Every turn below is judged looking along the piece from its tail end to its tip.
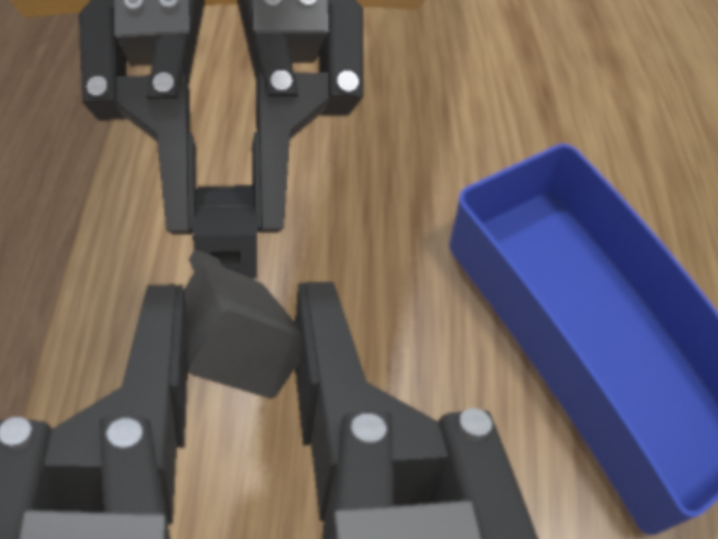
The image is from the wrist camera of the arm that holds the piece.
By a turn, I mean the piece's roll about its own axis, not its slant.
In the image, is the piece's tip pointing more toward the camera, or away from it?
Away
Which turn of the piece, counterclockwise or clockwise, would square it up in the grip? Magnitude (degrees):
Counterclockwise, 30.6 degrees
